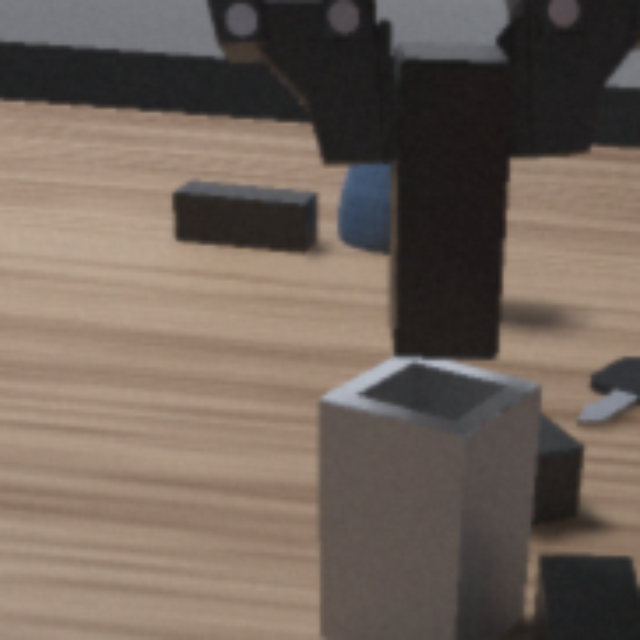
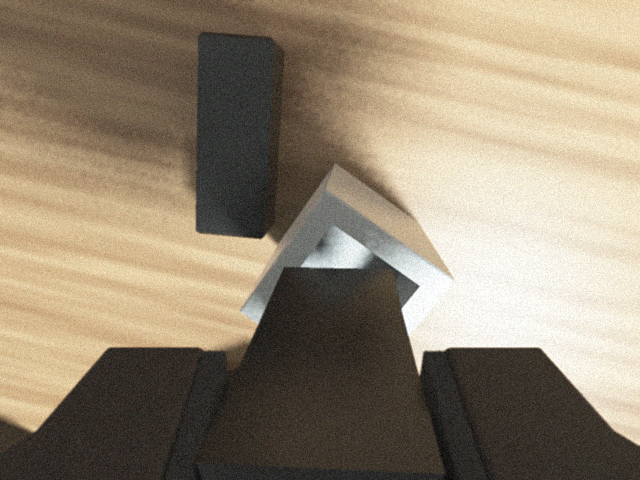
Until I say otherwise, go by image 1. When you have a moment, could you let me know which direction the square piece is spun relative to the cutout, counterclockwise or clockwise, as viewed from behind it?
Counterclockwise
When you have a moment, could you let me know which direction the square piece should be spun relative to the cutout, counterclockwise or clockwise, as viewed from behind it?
Clockwise
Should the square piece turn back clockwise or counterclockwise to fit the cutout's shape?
clockwise
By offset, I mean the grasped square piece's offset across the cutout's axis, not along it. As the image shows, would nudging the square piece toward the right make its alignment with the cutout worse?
Yes
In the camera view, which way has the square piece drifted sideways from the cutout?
To the right
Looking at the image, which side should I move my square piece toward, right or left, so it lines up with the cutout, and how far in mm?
Left, 1.2 mm
